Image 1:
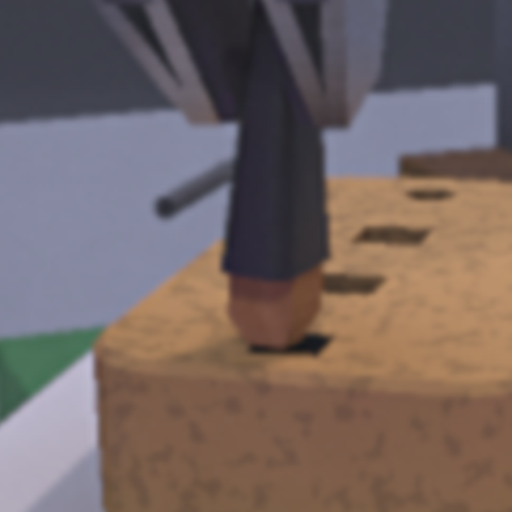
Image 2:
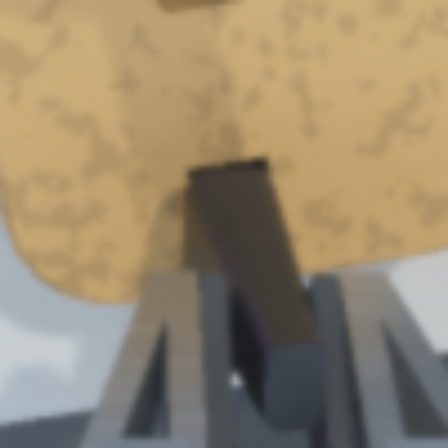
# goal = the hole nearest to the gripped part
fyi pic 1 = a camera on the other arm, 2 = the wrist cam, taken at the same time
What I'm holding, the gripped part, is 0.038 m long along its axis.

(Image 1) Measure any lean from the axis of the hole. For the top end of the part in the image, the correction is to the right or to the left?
left

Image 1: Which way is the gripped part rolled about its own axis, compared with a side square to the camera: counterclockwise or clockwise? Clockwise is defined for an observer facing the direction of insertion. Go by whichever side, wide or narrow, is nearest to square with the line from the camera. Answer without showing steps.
Clockwise

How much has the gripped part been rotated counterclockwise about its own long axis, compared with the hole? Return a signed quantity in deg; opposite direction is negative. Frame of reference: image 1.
-9

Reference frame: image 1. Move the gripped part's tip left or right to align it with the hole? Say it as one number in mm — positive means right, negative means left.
1.8

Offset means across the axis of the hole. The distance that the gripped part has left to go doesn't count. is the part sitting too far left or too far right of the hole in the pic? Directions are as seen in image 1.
too far left
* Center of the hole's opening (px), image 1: (291, 343)
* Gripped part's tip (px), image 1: (274, 340)
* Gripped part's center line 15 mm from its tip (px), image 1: (278, 201)
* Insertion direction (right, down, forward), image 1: [-0.02, 0.97, 0.23]
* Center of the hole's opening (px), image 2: (232, 200)
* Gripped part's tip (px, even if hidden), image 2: (215, 208)
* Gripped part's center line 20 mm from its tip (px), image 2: (250, 288)
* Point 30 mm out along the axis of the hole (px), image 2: (277, 340)
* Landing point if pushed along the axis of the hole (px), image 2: (215, 207)
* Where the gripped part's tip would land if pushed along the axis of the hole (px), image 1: (274, 343)

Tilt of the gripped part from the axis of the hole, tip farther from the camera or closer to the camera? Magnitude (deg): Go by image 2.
1 degree farther
